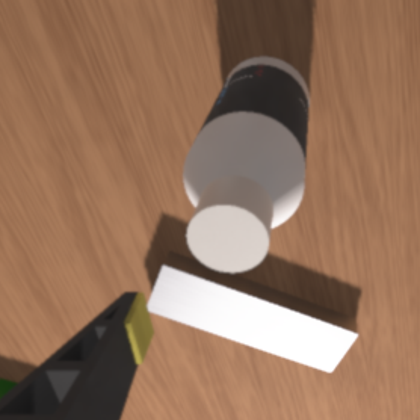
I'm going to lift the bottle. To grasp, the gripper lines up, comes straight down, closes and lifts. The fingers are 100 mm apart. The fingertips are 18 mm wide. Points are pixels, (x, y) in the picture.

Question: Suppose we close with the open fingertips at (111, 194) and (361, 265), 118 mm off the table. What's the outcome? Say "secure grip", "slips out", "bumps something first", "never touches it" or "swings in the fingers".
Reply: secure grip
